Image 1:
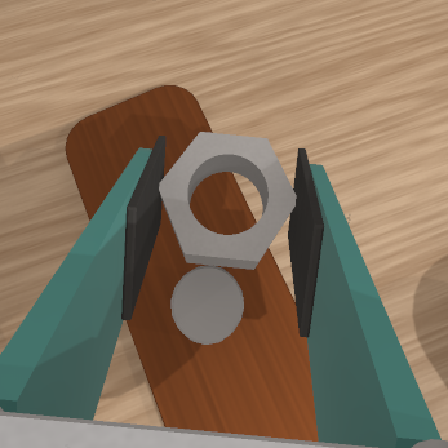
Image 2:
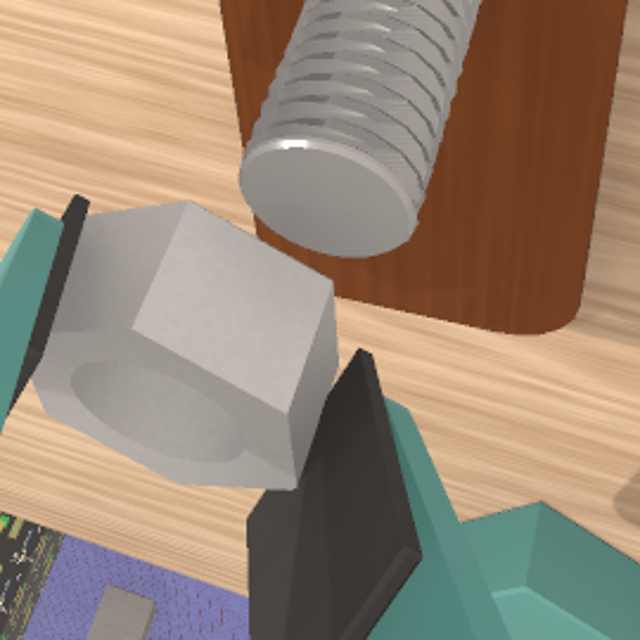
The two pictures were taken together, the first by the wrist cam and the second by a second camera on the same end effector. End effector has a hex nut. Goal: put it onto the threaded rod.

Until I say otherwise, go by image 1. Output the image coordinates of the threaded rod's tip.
[207, 303]
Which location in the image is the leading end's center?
[226, 207]
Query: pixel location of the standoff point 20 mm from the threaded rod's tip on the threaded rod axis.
[206, 299]
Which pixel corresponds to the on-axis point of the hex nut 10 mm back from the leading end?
[227, 197]
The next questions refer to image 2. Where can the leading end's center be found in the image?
[208, 289]
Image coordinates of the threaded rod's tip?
[323, 204]
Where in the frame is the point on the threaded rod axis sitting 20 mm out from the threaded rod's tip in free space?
[250, 412]
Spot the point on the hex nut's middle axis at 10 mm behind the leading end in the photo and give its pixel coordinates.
[171, 379]
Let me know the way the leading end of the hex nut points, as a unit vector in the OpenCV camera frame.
[0.35, -0.72, 0.59]
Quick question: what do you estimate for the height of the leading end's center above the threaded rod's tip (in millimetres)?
0.6
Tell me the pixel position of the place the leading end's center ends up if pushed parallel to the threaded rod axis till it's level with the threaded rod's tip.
[210, 284]
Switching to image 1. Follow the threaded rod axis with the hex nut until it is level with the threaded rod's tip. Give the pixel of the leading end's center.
[226, 208]
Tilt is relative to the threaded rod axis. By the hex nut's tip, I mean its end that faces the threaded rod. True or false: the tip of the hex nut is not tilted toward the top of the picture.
True
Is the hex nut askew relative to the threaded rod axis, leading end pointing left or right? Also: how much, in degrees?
1° left
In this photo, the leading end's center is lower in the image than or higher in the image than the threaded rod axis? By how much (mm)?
20.2 mm higher
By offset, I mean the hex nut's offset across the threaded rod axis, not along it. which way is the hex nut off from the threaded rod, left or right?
right
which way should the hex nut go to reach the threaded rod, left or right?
left
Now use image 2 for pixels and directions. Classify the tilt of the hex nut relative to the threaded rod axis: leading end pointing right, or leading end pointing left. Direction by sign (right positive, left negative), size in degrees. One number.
1
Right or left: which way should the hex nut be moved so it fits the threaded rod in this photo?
right
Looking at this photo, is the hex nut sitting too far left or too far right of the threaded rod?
It's sitting too far left.
